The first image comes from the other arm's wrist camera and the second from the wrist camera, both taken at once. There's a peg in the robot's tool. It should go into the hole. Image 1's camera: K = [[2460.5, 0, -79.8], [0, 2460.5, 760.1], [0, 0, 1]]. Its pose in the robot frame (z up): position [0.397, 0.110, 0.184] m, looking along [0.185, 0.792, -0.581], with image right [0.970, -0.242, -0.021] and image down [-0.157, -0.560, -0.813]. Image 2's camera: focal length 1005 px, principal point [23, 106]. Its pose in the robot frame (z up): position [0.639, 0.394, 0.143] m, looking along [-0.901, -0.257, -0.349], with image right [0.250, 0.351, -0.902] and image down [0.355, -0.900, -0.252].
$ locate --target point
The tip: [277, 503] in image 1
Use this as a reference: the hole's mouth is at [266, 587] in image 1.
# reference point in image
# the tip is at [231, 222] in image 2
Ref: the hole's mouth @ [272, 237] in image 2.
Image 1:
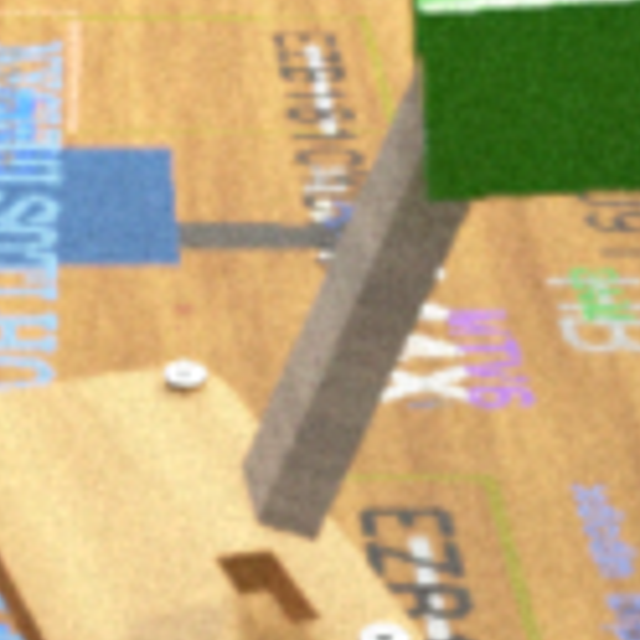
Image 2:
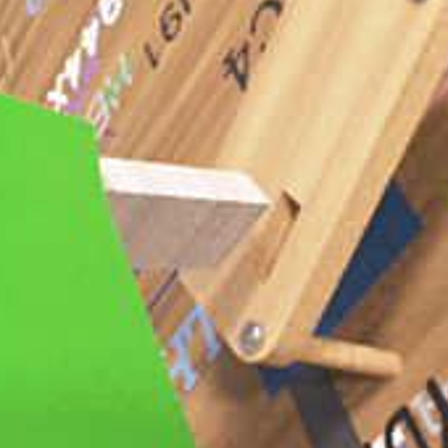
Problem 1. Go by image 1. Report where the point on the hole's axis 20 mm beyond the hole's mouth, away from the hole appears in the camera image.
[277, 436]
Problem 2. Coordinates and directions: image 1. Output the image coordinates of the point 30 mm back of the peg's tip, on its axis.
[383, 266]
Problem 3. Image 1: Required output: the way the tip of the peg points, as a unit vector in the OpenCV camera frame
[-0.32, 0.82, 0.47]
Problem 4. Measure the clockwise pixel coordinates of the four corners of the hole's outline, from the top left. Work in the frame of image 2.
[282, 188], [302, 206], [263, 287], [245, 266]
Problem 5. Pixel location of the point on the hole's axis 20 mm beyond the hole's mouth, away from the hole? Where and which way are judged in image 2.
[180, 214]
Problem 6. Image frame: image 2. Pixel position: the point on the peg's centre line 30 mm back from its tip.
[114, 214]
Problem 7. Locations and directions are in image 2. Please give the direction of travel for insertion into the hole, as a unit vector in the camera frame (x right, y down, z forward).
[0.90, 0.25, 0.35]
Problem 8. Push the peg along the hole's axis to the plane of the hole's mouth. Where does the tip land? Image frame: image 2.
[278, 234]
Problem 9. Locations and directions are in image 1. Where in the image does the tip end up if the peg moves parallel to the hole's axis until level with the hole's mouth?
[271, 580]
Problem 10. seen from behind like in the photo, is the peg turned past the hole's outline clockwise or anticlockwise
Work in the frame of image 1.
clockwise
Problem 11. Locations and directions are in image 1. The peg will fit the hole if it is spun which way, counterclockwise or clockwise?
counterclockwise
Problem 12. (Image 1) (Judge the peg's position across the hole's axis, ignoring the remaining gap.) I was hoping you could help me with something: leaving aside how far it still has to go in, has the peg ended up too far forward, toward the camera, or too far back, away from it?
back
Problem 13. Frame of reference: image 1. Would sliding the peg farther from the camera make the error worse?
Yes
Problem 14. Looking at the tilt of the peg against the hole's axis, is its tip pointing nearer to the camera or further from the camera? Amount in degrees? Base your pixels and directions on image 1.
nearer, 9°
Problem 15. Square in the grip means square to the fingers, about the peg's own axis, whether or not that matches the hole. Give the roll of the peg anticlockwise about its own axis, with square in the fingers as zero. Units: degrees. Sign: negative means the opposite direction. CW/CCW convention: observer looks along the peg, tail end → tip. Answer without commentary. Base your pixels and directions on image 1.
2
